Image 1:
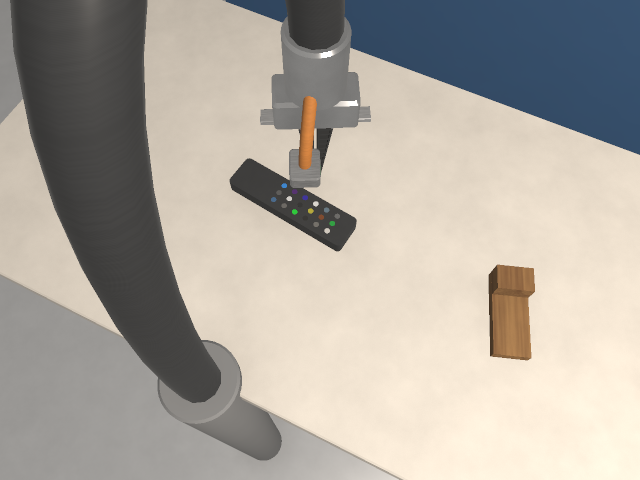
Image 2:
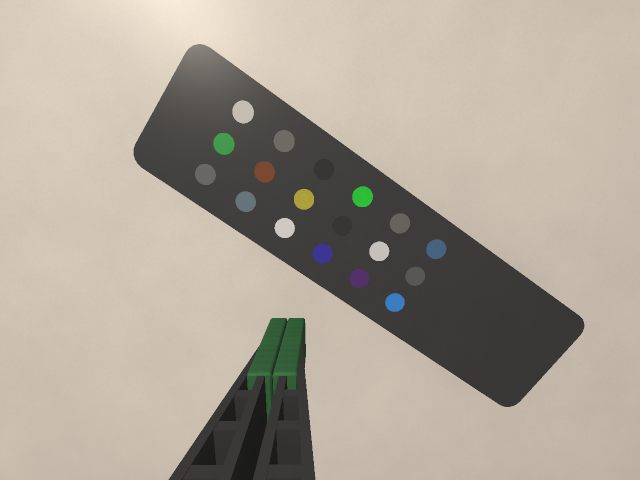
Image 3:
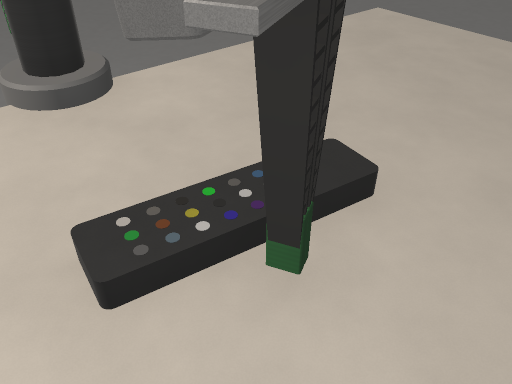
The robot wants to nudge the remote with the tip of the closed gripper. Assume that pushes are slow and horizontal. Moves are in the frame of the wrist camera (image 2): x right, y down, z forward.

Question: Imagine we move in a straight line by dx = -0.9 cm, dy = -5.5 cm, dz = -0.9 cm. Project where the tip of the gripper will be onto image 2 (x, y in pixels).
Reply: [262, 194]

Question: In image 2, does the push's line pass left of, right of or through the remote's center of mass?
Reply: Left of it

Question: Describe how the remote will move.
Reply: It slides, and turns clockwise by about 15° (seen from above).

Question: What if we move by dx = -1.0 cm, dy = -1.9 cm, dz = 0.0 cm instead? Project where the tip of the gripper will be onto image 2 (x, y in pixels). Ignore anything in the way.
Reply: [262, 290]

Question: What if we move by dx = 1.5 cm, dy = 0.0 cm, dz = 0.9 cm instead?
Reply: [326, 329]

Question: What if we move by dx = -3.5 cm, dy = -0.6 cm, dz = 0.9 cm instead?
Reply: [211, 316]

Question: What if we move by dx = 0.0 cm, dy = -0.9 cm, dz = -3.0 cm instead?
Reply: [275, 347]

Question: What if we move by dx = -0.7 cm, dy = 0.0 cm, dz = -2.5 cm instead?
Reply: [256, 369]
